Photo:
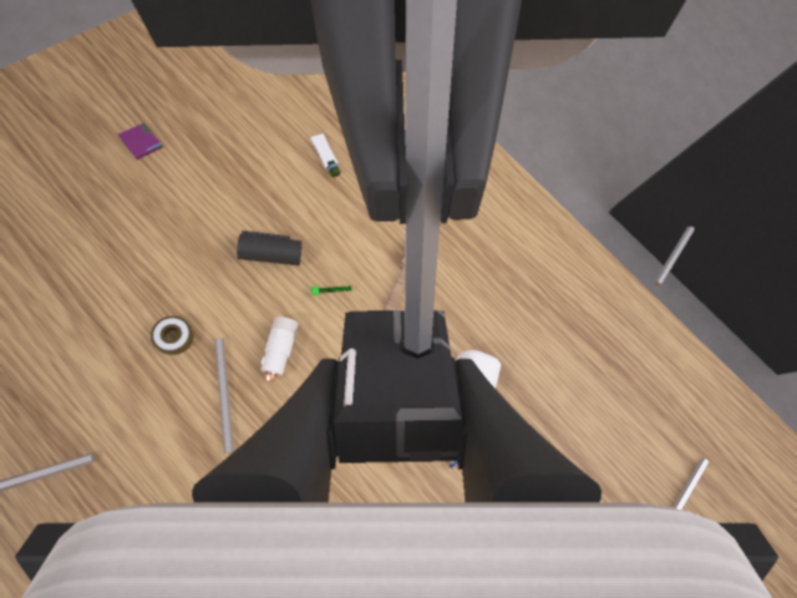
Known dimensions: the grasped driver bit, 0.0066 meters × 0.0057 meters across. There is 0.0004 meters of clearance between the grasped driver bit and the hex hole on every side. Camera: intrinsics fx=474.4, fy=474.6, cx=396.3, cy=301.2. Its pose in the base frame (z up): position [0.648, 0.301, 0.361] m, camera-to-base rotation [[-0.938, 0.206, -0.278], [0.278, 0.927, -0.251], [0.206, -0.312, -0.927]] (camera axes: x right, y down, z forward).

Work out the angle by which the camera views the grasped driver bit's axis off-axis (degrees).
36.3
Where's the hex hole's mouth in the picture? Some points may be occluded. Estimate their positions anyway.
(416, 345)
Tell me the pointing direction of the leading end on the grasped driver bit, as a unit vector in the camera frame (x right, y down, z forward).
[0.01, 0.66, 0.75]
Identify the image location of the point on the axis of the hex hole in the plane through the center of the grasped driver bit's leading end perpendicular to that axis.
(417, 343)
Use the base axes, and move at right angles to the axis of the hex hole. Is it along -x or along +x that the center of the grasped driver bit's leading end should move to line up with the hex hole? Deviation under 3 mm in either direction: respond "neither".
neither
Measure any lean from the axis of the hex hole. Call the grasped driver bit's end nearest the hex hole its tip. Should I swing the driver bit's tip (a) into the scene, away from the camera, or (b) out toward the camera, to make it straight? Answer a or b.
b
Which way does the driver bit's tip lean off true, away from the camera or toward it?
Away
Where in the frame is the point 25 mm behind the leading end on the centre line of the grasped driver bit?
(420, 262)
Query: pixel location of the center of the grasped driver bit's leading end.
(417, 342)
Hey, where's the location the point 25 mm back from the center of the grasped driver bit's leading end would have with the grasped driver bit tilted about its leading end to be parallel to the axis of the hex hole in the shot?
(421, 246)
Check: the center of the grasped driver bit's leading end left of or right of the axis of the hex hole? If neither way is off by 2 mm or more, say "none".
none
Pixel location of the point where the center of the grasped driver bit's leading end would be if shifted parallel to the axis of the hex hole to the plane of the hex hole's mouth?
(417, 345)
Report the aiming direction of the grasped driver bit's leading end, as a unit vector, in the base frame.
[-0.08, 0.43, -0.90]
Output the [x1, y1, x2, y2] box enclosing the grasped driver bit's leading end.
[404, 331, 430, 354]
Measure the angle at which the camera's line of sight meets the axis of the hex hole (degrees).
47.9
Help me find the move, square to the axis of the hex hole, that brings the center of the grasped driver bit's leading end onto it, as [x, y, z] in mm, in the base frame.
[0.2, 0.0, 0.0]
